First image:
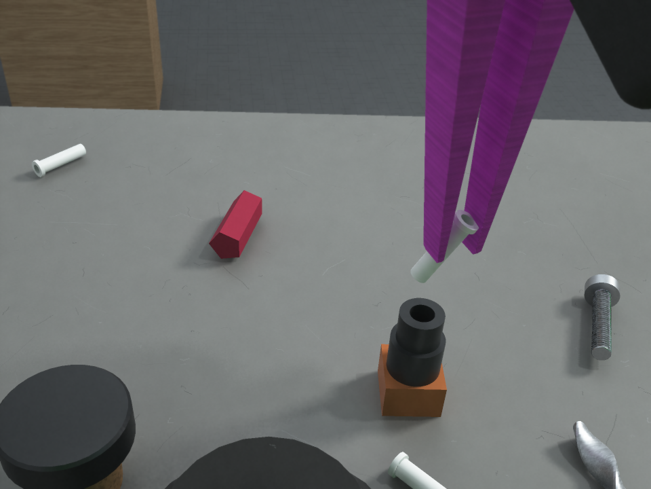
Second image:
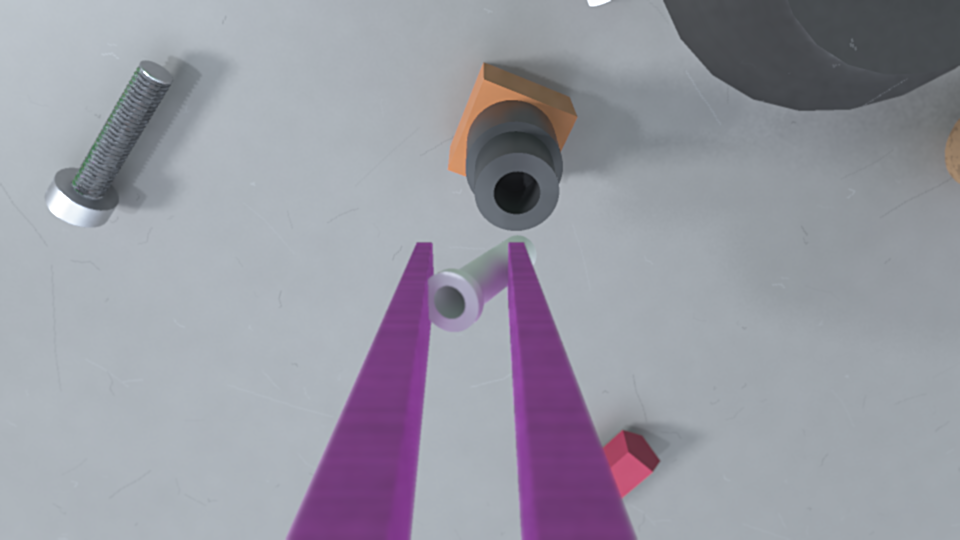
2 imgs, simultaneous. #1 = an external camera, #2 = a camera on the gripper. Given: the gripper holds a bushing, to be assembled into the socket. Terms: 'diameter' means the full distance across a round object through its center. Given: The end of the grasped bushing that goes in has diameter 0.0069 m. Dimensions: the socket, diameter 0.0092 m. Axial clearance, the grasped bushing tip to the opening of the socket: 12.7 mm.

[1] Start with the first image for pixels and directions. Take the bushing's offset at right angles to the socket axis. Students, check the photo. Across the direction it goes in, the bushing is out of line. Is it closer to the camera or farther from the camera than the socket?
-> Farther
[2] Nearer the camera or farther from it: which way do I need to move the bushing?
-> Nearer the camera.
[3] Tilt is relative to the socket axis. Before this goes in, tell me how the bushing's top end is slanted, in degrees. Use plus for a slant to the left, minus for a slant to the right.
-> -26.7°
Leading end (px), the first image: (418, 275)
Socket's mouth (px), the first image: (422, 313)
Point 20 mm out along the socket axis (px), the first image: (429, 270)
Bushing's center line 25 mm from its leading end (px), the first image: (460, 228)
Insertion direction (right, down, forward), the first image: [-0.05, 0.79, 0.61]
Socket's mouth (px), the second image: (516, 193)
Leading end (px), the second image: (518, 253)
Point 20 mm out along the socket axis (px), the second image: (522, 241)
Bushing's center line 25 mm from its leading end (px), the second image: (461, 294)
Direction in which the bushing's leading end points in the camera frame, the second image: [0.40, -0.27, 0.88]
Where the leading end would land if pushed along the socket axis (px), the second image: (515, 222)
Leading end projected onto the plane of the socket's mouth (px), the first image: (414, 302)
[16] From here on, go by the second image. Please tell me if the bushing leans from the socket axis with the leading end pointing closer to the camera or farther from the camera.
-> Farther
